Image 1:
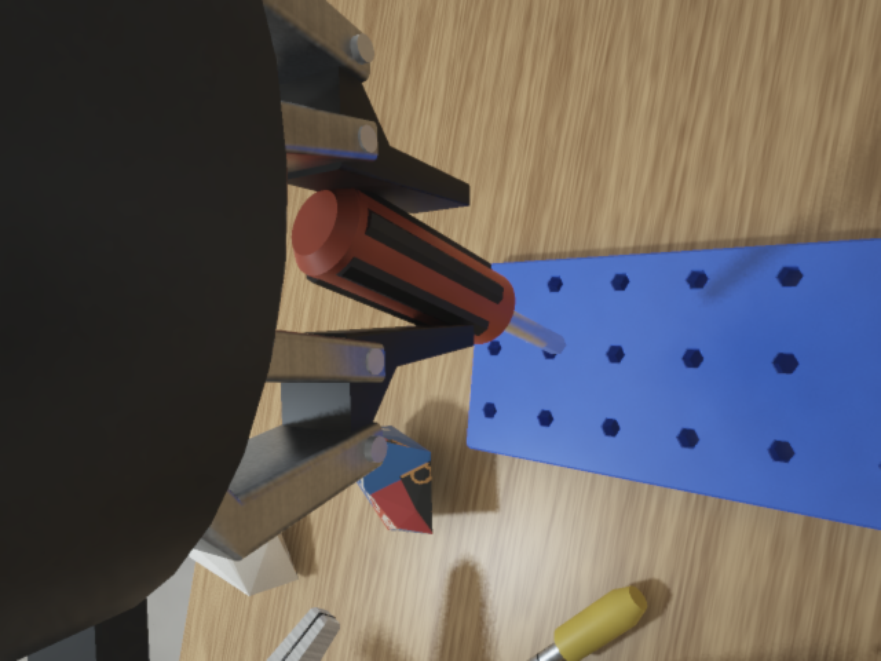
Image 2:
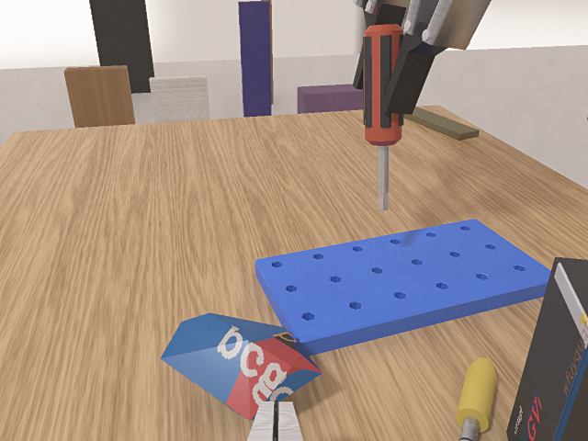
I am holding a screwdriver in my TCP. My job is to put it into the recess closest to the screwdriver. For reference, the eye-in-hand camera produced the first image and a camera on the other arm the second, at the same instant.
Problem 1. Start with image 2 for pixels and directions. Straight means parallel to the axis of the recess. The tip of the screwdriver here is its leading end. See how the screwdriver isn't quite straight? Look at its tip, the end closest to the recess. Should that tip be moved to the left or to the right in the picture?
Left
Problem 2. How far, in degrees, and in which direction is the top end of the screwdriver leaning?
5° to the left
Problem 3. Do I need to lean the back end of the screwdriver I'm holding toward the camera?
Yes.
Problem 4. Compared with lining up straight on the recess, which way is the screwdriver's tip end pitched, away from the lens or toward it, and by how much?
Toward the lens, 9°
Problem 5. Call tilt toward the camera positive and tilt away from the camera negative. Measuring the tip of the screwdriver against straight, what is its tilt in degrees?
+9°
